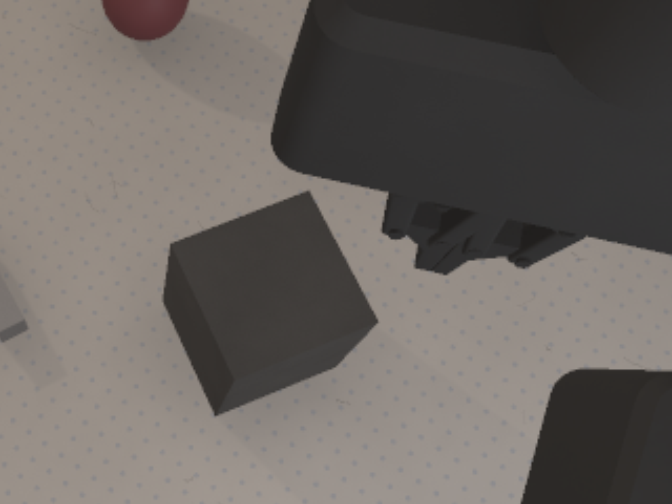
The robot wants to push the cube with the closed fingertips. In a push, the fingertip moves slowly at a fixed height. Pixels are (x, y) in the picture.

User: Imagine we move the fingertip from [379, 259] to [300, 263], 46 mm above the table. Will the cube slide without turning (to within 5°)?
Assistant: No.
